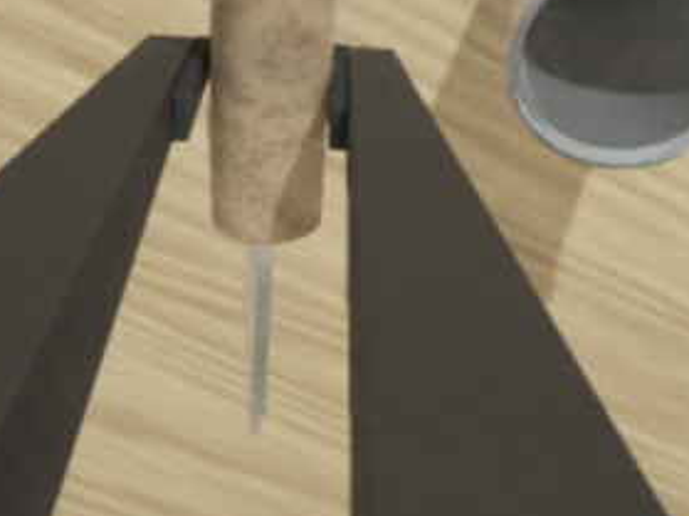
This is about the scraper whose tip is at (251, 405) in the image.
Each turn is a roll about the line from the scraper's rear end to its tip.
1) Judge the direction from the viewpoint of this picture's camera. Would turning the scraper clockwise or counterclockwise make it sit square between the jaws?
clockwise
